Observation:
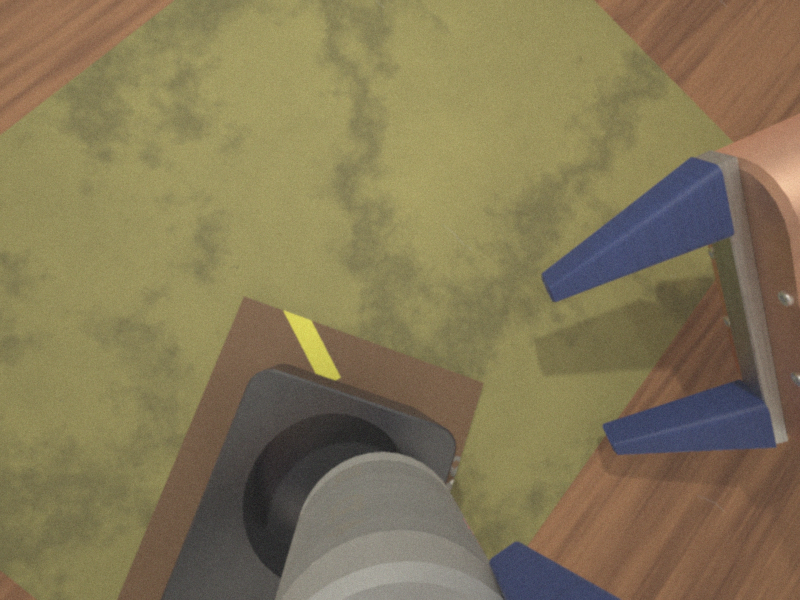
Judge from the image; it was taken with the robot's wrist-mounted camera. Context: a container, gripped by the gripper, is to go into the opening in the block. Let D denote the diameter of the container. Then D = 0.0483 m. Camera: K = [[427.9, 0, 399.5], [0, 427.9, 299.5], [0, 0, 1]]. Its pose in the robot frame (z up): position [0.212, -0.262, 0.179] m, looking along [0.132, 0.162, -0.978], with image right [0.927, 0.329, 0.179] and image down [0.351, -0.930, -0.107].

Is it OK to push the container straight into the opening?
No. Swing the container's rear end 5° to the right and 2° toward the viewer, pivoting on its leading end. Shift the container 12 mm to the left and 10 mm toward the viewer. Then slide it straight in.
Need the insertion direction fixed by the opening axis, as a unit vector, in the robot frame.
[0.00, 0.00, -1.00]
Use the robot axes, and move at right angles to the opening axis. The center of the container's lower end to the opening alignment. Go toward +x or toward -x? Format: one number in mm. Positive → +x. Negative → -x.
-16
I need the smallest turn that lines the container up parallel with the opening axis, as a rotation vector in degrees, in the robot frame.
[-4, 3, 0]
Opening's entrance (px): (330, 499)
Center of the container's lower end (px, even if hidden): (379, 532)
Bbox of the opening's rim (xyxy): [242, 413, 412, 588]
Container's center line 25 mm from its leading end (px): (385, 582)
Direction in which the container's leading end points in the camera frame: [-0.10, 0.06, 0.99]
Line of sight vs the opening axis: 19°
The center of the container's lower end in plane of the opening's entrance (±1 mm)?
No
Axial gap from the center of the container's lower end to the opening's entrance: 8 mm
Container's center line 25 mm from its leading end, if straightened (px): (393, 576)
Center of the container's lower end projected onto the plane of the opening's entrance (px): (375, 521)
